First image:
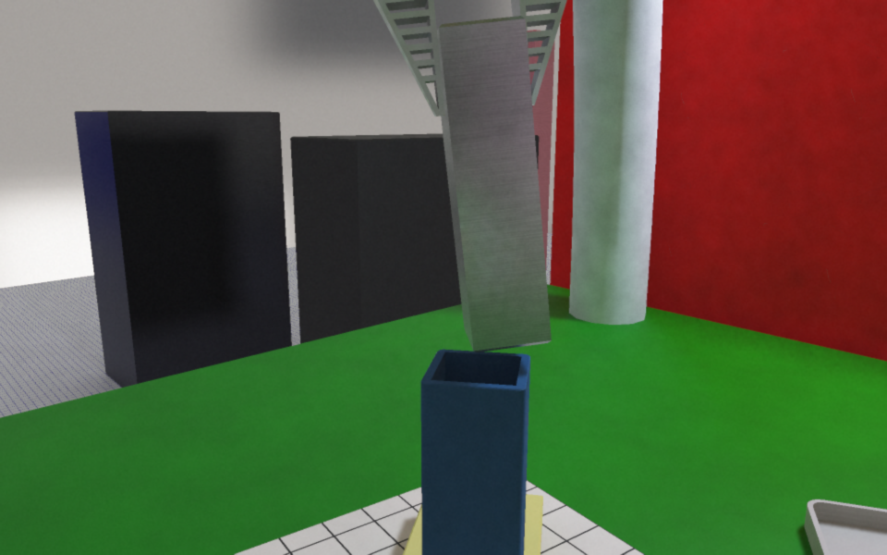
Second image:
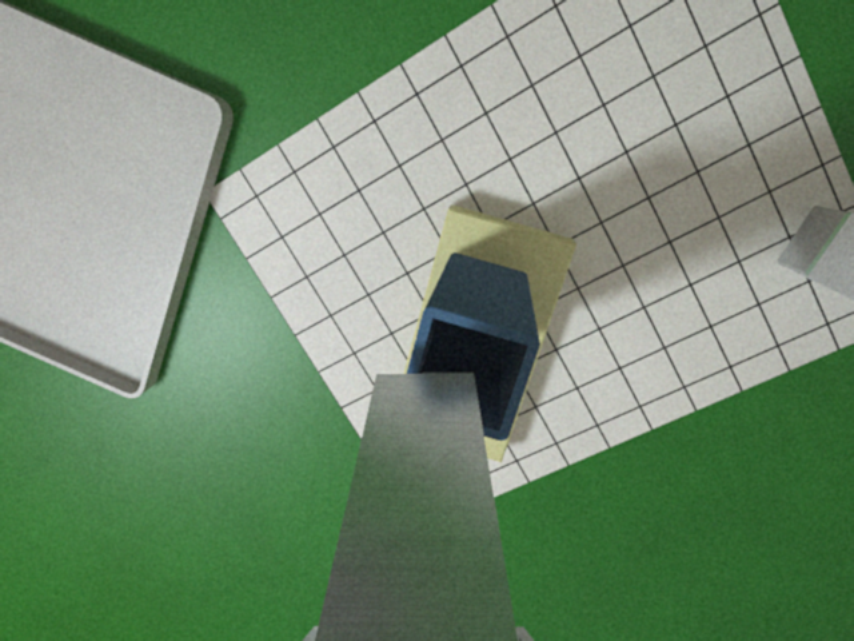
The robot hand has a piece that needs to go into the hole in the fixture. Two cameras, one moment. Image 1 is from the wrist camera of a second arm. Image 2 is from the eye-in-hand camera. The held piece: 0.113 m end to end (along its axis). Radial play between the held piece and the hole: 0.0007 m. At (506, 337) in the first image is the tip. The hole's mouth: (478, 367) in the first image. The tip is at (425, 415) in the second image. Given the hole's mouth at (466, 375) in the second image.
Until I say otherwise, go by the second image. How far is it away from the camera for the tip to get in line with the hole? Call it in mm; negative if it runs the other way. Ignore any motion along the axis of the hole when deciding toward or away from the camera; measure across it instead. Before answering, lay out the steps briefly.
The second image: tip at (425, 415), hole at (466, 375)
The first image: tip at (506, 337), hole at (478, 367)
Let g be the gap along the axis, d the offset away from the second image's camera, and s the offset to the right in the second image
s ≈ -9.7 mm
In the second image it looks 13.9 mm out along the axis: 0.37 g + 0.93 d + 0.07 s = 13.9
In the first image it looks 11.7 mm out along the axis: 0.94 g + 0.35 d + 0.02 s = 11.7
Solving: g = 8.0 mm, d = 12.5 mm
Answer: -12.5
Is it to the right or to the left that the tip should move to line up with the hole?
Right
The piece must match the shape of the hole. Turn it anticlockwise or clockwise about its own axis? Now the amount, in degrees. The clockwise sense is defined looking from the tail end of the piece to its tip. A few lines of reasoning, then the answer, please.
Across its tip, its midline runs from (382, 415) to (468, 415)
Matched to the hole, that would run from (383, 405) to (466, 425)
So it's rolled about 15° anticlockwise
Answer: 15° clockwise
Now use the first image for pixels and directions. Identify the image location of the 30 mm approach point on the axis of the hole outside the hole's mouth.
(479, 288)
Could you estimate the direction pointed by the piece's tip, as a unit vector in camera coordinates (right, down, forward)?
[0.11, 0.97, 0.22]
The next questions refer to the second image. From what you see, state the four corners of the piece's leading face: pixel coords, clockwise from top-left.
(380, 375), (469, 375), (467, 453), (383, 453)
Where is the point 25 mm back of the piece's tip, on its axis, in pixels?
(424, 459)
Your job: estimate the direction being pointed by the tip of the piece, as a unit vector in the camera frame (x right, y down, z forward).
[0.01, -0.31, 0.95]
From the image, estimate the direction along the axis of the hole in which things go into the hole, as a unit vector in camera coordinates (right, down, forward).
[0.12, -0.28, 0.95]
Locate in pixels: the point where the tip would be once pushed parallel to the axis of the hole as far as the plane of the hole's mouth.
(428, 404)
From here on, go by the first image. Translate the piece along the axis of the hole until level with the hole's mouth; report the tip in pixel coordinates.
(505, 357)
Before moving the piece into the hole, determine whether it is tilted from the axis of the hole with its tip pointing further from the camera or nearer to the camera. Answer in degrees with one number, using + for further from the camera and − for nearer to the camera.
0
